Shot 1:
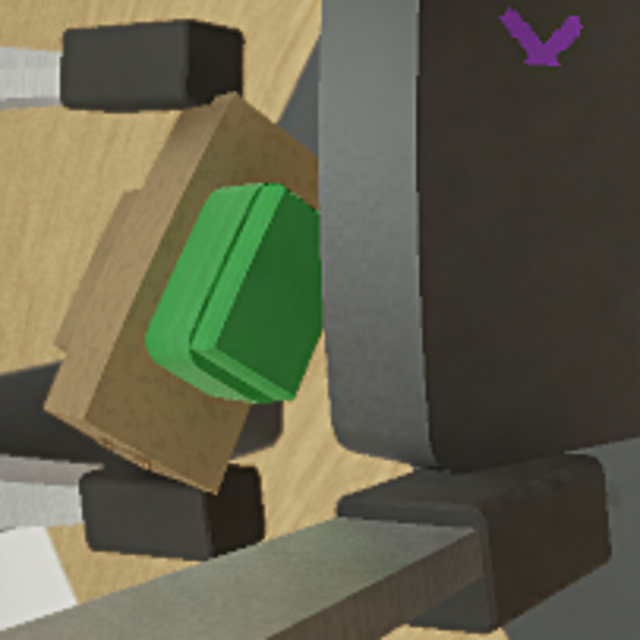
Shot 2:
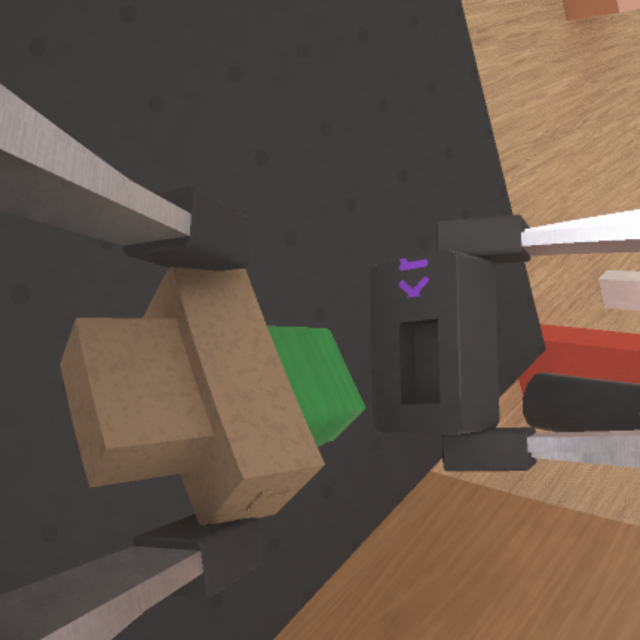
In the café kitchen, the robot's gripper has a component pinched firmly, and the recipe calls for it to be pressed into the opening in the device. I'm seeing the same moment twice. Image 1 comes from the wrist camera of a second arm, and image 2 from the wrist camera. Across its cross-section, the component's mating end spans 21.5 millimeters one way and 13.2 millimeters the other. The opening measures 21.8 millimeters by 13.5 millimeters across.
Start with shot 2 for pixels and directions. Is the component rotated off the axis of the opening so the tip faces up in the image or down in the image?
Up
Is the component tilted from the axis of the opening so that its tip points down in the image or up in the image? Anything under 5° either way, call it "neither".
neither
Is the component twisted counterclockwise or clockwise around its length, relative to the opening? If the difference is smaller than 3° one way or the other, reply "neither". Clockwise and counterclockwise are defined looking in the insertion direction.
Counterclockwise
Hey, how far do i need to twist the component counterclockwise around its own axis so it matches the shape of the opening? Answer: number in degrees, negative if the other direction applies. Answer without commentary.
-32
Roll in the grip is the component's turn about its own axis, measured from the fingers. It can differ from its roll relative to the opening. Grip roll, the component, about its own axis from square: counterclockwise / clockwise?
Counterclockwise
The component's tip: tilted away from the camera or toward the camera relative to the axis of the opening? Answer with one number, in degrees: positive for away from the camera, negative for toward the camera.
-2
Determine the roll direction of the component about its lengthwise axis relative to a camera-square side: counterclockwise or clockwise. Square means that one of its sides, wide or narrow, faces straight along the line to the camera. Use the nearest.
Counterclockwise
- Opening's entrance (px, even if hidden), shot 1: (427, 252)
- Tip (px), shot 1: (289, 293)
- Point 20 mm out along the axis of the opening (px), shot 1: (328, 249)
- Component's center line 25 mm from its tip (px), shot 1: (207, 291)
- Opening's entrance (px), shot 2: (418, 362)
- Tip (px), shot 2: (333, 384)
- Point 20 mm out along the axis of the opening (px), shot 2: (364, 361)
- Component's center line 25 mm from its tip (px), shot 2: (240, 390)
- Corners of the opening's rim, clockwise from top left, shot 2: (399, 322), (437, 318), (440, 404), (401, 404)
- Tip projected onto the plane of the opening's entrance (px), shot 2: (418, 382)
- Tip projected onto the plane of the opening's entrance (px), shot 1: (431, 303)
